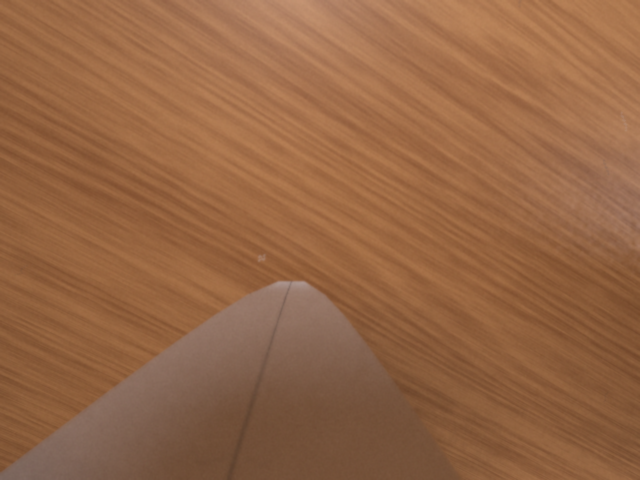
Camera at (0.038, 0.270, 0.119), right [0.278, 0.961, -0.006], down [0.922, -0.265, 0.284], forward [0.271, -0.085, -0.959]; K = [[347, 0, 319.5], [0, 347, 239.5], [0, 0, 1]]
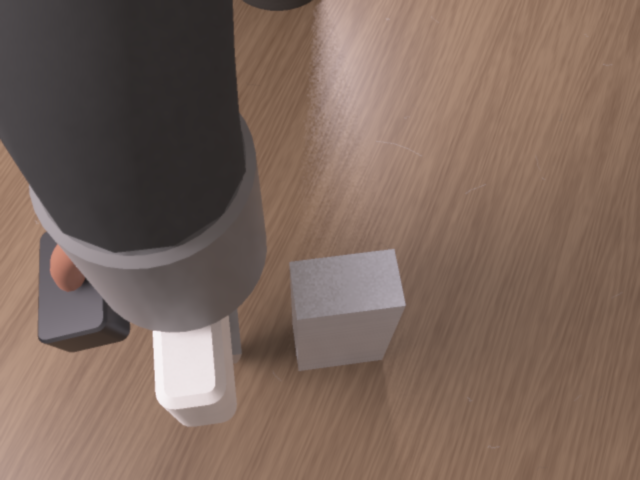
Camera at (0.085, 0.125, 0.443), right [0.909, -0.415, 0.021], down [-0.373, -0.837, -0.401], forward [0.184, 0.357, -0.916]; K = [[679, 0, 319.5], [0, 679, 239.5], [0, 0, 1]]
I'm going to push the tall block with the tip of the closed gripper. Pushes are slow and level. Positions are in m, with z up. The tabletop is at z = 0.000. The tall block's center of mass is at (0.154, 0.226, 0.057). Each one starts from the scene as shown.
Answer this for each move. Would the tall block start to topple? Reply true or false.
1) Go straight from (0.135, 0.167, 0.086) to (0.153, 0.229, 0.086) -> true
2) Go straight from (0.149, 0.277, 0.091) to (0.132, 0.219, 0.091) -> true
